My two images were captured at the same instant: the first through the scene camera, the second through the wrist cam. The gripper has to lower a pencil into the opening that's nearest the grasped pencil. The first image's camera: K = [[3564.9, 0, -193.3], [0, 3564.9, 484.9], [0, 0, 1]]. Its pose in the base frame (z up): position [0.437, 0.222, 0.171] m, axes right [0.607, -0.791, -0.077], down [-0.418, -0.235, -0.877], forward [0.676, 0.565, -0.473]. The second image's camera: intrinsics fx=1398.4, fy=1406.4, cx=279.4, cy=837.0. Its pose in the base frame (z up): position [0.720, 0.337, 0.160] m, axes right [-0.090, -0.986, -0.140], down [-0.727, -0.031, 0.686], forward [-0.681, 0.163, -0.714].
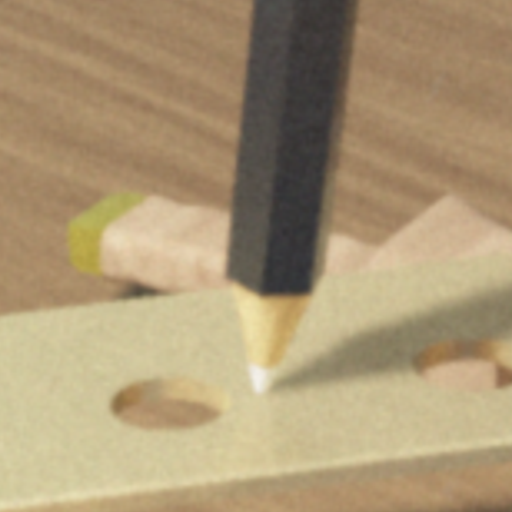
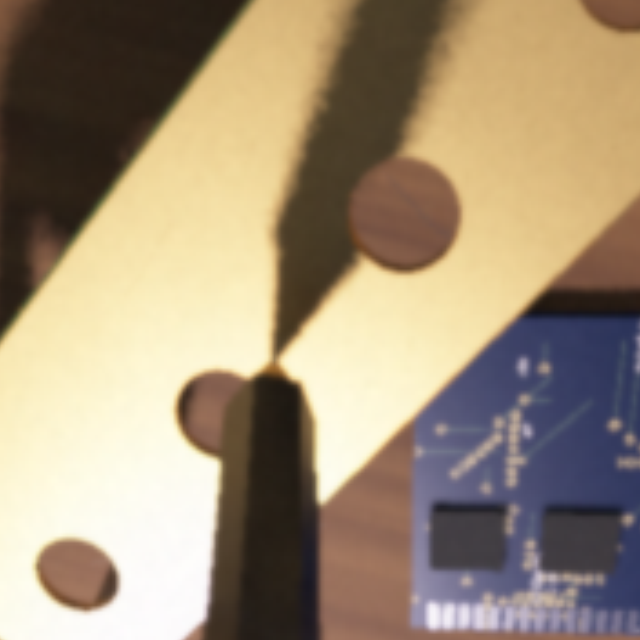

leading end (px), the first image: (261,389)
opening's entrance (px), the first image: (168,403)
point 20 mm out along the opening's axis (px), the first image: (161,181)
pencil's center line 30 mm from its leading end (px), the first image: (299,60)
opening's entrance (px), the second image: (222,416)
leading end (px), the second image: (273,362)
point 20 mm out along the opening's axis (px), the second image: (184,524)
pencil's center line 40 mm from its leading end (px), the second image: (263,596)
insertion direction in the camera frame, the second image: [0.14, -0.69, 0.71]
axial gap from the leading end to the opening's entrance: 0.2 mm
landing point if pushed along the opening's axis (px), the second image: (273,361)
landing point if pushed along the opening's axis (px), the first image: (261,392)

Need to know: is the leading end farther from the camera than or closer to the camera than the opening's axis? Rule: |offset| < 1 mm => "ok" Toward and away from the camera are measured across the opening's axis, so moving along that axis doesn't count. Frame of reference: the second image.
closer

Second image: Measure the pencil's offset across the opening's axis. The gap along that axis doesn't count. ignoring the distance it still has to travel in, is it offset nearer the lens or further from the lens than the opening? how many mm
nearer the lens, 7.2 mm

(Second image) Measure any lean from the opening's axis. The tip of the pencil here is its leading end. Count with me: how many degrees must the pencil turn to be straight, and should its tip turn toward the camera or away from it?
4 degrees, toward the camera.

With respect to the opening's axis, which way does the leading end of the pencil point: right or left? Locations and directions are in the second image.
left

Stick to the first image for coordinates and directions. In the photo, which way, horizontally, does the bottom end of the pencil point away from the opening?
Left
